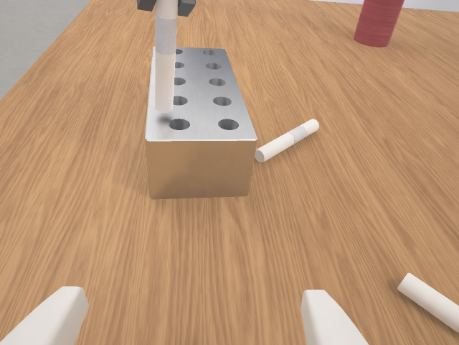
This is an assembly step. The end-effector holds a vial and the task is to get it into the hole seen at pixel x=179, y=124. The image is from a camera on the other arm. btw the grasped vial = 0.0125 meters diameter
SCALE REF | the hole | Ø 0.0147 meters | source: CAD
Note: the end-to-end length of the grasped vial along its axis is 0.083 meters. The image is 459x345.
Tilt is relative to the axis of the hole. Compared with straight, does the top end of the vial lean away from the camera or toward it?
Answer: toward
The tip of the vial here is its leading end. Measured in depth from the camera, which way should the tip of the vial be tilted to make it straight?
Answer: Toward the camera
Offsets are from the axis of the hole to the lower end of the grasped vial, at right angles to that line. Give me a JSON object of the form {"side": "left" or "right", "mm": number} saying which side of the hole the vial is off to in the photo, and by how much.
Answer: {"side": "left", "mm": 10}
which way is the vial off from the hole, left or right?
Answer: left
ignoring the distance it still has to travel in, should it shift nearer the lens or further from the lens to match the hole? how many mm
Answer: nearer the lens, 14 mm
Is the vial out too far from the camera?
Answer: Yes
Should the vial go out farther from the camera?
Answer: No
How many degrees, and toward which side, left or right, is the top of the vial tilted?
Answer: 3 degrees, right
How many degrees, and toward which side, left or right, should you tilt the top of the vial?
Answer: 3 degrees, left
